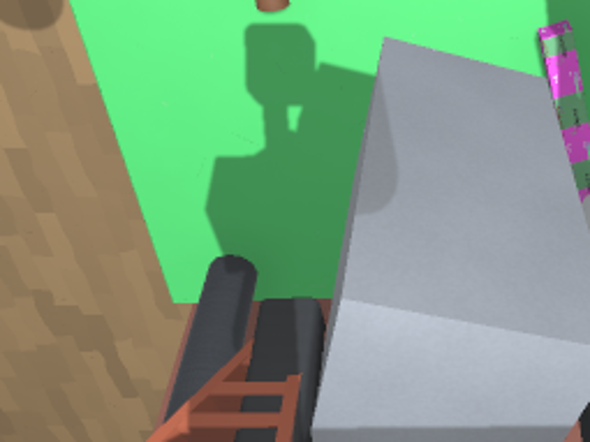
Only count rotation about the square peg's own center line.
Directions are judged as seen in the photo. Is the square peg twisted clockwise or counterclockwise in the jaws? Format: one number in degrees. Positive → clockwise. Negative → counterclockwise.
15.6

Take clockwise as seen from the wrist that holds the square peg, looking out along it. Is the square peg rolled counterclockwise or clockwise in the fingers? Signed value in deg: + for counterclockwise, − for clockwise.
-15.6

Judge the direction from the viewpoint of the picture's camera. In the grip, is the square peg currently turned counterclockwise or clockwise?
Clockwise
